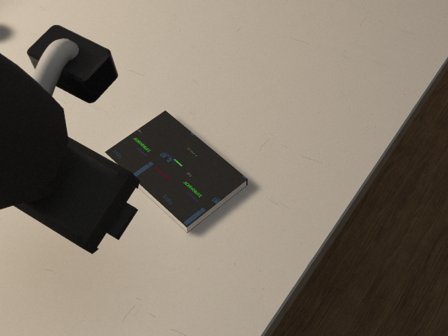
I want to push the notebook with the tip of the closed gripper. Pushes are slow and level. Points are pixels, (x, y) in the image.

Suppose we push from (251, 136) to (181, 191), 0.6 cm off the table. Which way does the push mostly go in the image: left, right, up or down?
left

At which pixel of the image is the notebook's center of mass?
(175, 168)

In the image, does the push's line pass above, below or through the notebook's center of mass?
Below it

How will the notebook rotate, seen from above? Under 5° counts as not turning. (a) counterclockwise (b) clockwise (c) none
b
